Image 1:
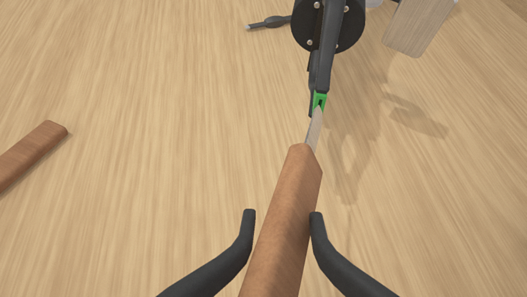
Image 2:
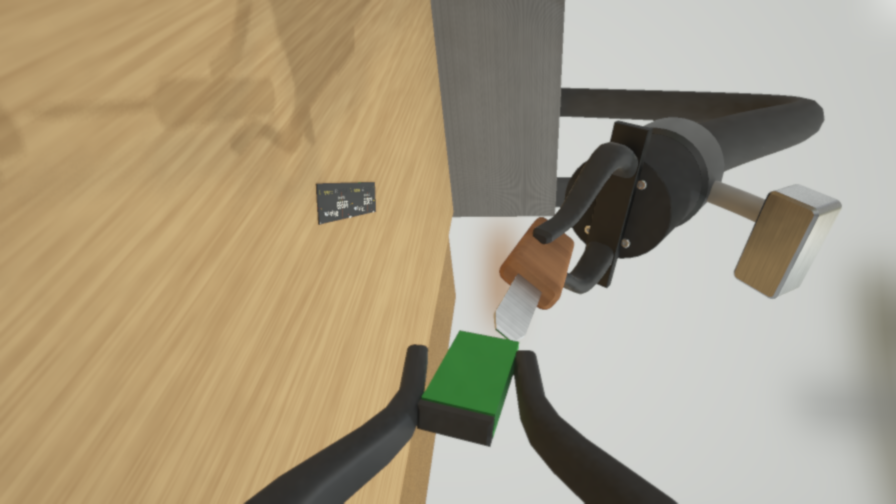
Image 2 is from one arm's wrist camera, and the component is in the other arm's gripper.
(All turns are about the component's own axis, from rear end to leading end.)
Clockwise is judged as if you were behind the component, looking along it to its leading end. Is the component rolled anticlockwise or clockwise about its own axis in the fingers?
anticlockwise
